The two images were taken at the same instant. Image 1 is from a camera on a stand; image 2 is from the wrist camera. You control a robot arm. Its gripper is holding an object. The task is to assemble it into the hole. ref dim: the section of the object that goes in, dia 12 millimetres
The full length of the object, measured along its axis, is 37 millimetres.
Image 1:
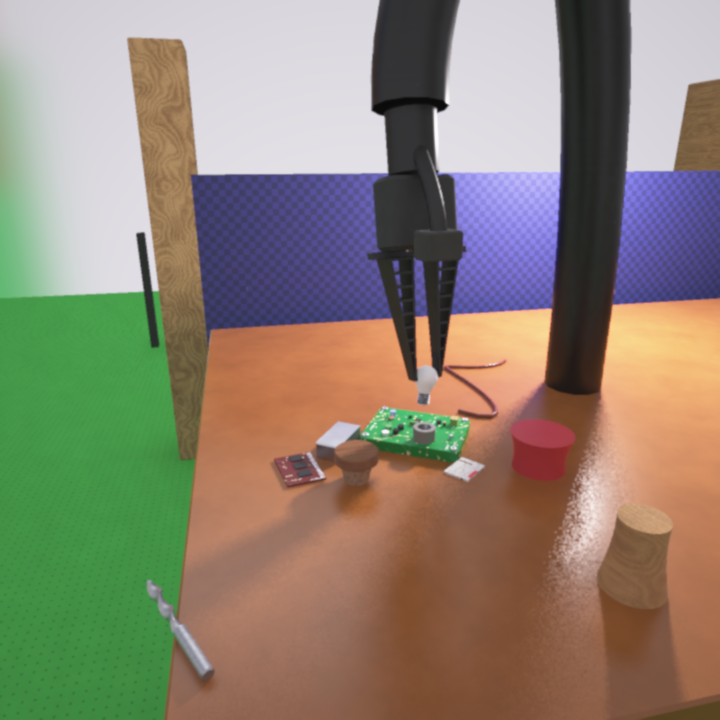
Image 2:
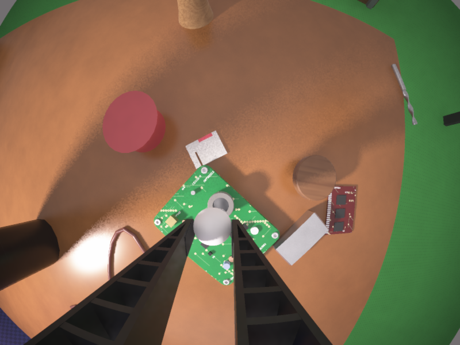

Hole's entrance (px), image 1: [424, 426]
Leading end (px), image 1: [423, 403]
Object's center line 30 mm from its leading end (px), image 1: [426, 372]
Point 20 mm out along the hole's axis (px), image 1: [425, 407]
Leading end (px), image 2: [219, 216]
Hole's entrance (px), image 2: [220, 205]
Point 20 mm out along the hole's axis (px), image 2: [219, 209]
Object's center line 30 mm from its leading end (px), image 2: [211, 228]
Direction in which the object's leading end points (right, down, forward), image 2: [0.10, -0.01, 0.99]
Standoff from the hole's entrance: 23 mm
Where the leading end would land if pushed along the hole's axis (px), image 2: [220, 210]
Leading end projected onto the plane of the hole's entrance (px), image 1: [422, 425]
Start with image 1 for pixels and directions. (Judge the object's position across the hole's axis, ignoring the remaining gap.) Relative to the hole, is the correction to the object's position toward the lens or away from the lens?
Toward the lens
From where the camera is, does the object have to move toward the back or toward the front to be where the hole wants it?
front
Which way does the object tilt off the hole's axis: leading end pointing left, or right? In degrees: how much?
Left, 4°
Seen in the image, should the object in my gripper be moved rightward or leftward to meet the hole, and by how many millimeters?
Rightward, 2 mm
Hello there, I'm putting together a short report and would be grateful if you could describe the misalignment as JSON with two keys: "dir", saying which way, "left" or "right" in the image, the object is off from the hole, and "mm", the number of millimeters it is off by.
{"dir": "left", "mm": 2}
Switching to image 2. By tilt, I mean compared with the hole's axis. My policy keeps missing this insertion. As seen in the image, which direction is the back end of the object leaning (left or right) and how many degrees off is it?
Left, 6 degrees
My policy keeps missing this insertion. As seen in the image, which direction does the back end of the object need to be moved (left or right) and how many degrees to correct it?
Right, 6 degrees
